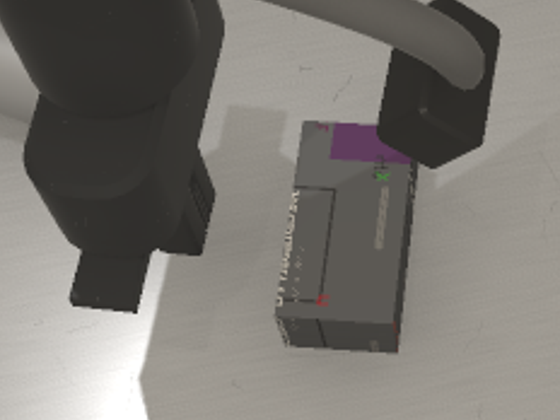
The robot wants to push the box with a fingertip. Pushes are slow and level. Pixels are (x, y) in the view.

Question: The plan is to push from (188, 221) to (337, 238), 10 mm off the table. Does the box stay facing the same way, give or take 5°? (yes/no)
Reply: yes

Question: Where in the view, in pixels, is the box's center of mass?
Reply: (350, 236)

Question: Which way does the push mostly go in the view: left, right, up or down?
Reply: right
